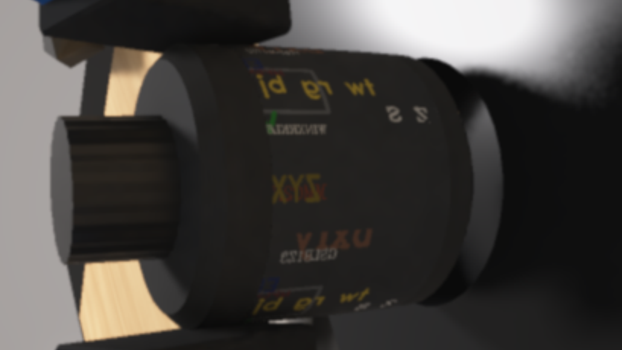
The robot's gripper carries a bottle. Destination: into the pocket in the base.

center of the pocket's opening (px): [419, 182]
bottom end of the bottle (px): [403, 179]
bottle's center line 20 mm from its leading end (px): [273, 183]
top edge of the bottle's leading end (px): [398, 70]
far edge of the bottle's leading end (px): [348, 181]
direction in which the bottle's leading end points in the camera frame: [0.93, -0.04, 0.36]
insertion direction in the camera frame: [0.93, -0.04, 0.36]
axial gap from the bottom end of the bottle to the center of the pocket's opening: 4.9 mm
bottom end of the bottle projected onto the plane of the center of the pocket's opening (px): [431, 178]
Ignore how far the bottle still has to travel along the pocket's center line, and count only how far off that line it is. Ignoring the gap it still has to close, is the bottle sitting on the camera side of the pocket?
Yes
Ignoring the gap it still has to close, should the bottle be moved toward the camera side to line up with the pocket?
No
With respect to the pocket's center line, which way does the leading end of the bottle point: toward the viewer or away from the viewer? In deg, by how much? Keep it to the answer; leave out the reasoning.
0°
